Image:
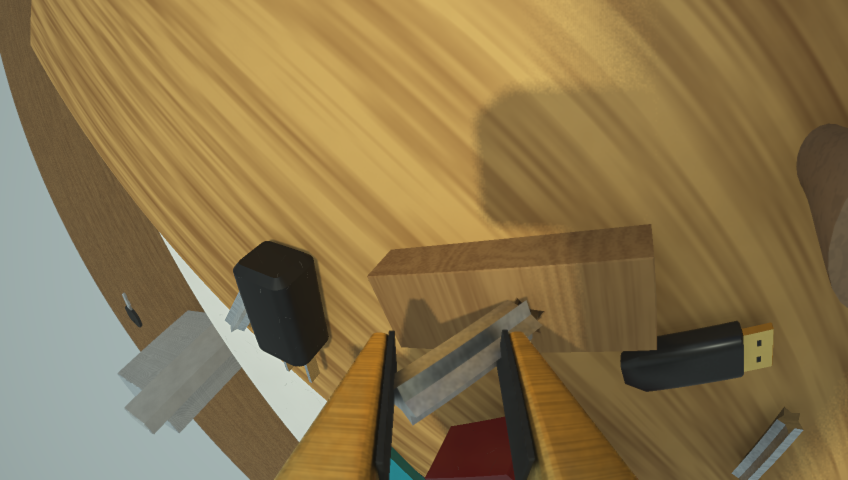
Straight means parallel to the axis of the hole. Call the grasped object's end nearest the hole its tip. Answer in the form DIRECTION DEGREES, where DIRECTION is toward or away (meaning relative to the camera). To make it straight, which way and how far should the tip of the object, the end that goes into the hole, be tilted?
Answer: away 9
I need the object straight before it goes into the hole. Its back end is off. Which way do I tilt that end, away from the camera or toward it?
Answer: Toward the camera.
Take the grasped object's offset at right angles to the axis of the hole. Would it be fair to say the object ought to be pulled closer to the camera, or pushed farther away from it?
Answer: pushed
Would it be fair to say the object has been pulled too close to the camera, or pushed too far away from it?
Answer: pulled
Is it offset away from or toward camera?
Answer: Toward
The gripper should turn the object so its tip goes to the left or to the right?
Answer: So the tip goes to the left.
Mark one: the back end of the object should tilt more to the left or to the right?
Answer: right
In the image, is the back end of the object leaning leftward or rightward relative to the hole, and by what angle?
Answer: Leftward, 28°
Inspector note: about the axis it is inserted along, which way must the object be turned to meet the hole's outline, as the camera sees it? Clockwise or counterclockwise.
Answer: counterclockwise
